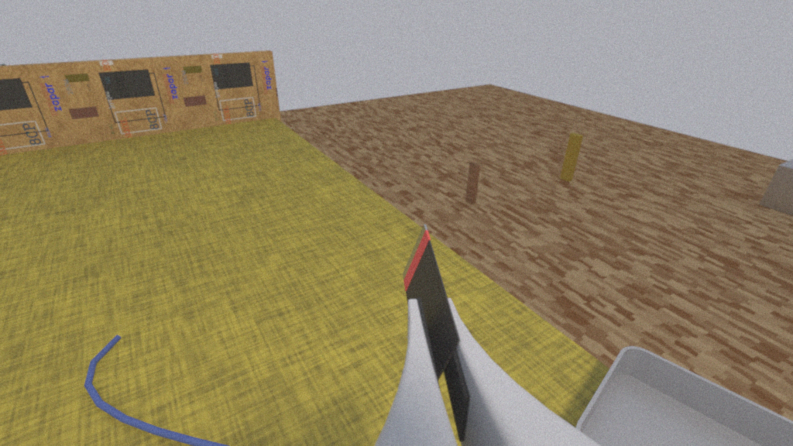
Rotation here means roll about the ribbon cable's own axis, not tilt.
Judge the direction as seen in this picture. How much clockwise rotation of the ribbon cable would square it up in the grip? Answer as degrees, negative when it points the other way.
-19.2
